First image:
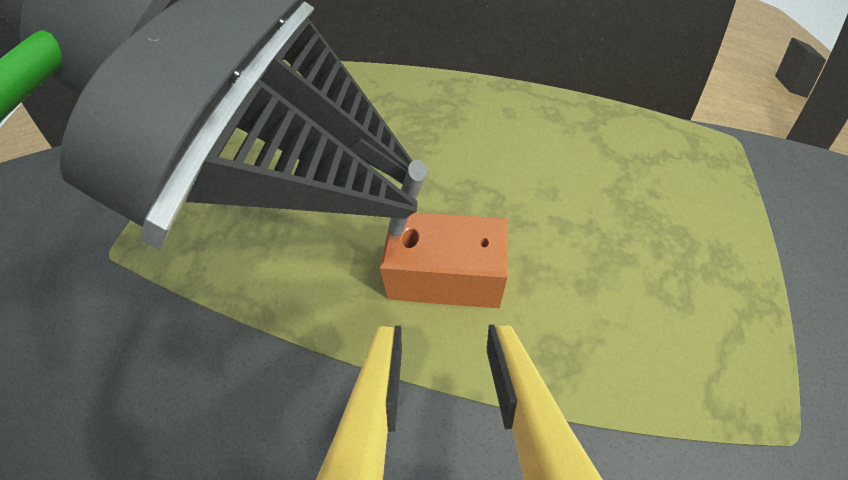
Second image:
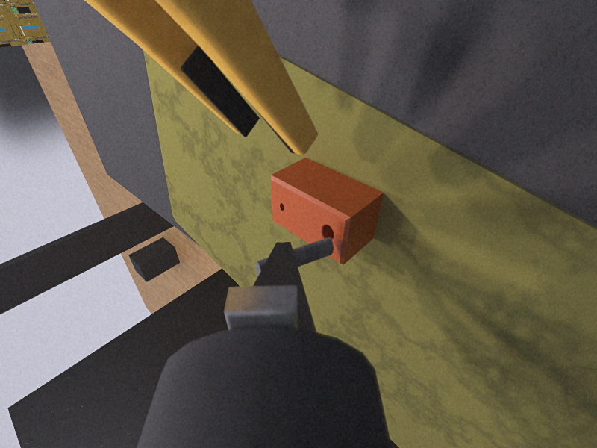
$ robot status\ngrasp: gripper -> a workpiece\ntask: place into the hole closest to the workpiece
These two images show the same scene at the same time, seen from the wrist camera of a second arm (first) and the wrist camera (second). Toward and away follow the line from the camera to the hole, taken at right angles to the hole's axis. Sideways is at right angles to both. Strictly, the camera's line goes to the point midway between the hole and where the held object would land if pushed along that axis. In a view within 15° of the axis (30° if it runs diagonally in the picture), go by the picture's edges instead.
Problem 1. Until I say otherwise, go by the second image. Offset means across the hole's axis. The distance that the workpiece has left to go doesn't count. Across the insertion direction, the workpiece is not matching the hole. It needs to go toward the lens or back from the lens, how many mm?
Back from the lens, 2.1 mm.
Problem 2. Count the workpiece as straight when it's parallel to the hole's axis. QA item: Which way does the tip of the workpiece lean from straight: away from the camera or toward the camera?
The tip leans 8° toward the camera.
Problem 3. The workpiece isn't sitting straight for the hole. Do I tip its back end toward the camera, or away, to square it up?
Toward
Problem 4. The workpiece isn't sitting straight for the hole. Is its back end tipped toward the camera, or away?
Away
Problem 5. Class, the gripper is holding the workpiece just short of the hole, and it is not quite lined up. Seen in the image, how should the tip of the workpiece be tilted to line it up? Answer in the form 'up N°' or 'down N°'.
up 17°
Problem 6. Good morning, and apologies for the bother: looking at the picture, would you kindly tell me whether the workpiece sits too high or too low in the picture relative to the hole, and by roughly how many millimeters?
Too low, by 5.4 mm
